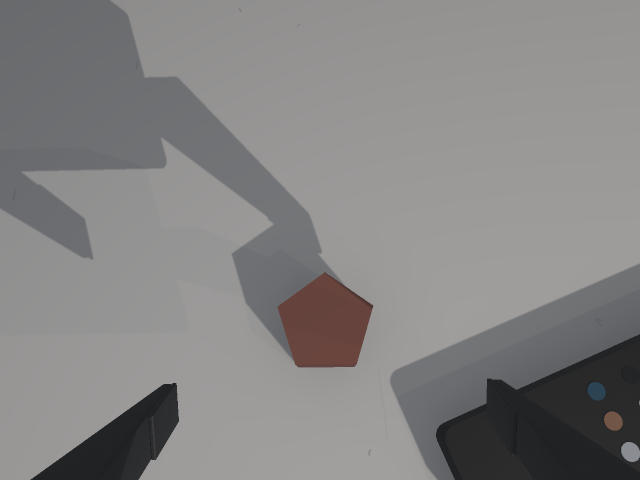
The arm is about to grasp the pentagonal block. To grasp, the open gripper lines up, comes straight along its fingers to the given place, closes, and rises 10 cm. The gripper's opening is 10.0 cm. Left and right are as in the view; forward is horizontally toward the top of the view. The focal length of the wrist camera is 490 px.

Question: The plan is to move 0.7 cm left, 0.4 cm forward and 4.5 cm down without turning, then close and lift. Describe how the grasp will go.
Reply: The fingers miss it, and close on air.

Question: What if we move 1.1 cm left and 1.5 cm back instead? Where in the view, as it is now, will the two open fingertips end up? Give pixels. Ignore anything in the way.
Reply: [138, 451] and [454, 447]
